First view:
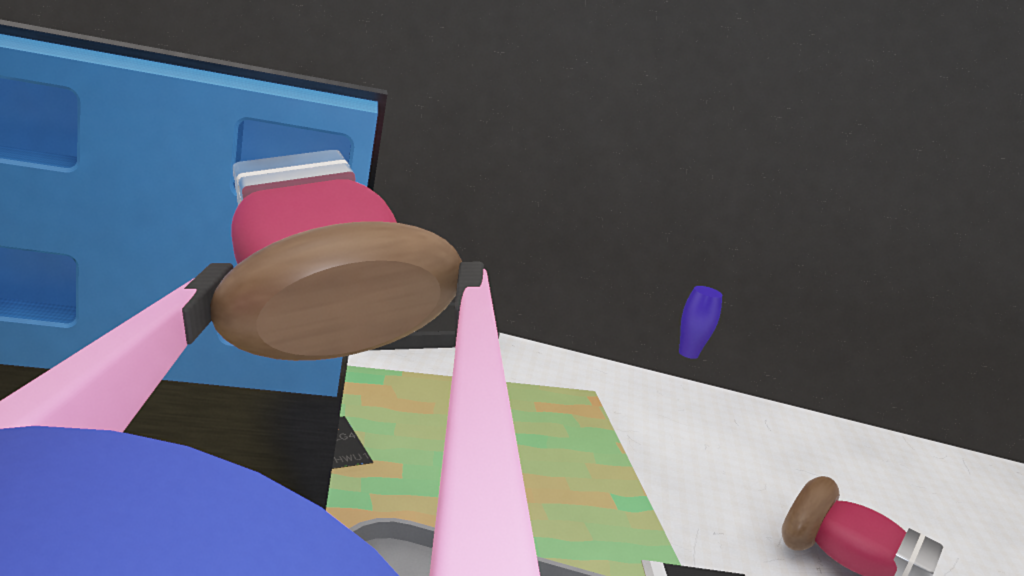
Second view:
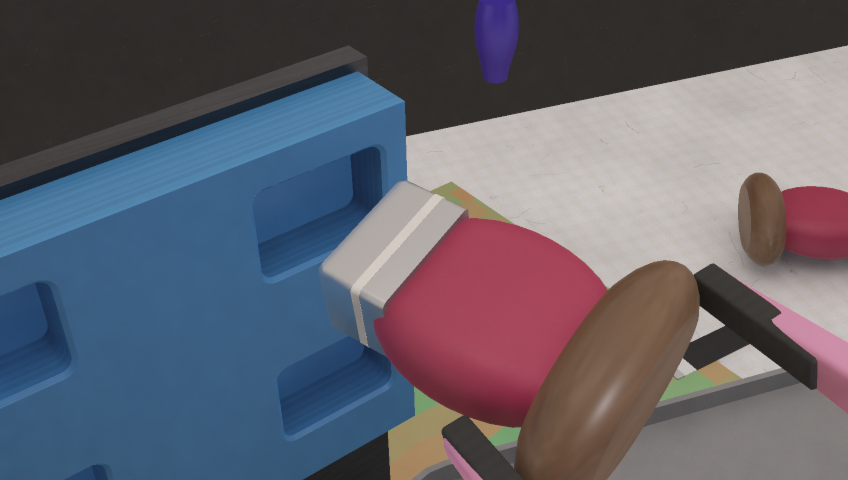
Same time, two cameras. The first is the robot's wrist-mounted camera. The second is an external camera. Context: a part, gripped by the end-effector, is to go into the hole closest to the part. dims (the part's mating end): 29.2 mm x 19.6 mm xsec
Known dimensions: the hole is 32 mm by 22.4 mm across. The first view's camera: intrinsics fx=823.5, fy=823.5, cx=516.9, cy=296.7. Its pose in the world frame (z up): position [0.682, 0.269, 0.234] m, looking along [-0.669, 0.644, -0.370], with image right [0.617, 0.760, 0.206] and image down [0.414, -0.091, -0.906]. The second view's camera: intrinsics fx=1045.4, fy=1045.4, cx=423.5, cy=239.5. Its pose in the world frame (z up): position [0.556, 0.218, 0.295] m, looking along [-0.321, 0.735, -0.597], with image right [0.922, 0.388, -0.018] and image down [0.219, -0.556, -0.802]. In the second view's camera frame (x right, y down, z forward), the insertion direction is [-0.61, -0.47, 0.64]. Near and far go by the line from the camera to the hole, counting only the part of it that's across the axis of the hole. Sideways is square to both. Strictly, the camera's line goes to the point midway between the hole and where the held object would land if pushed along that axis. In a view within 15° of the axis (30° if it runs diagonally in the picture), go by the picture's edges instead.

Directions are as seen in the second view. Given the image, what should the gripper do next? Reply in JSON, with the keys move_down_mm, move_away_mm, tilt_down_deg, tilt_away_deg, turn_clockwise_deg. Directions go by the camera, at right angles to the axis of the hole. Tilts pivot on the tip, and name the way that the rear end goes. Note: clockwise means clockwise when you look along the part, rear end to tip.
{"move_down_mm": -0.5, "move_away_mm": -2.1, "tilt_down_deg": 11, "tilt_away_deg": -15, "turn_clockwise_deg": 12}

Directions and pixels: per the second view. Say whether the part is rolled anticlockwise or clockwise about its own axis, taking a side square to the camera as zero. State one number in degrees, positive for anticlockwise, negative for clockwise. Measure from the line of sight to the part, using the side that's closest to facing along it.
-30

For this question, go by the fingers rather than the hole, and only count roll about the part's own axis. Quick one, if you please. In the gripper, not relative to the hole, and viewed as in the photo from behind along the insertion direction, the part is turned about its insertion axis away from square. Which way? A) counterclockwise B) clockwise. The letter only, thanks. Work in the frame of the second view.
B
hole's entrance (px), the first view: (292, 166)
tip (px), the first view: (289, 186)
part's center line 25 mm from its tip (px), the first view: (310, 226)
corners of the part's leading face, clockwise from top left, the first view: (233, 162), (336, 149), (341, 208), (243, 223)
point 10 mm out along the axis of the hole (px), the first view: (289, 175)
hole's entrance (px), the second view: (324, 214)
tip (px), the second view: (365, 250)
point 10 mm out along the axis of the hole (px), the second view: (350, 235)
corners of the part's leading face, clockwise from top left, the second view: (400, 178), (407, 235), (329, 322), (317, 268)
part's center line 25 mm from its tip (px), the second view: (465, 303)
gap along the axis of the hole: 14.0 mm
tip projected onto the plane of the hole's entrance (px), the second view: (328, 220)
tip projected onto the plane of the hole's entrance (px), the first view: (294, 173)
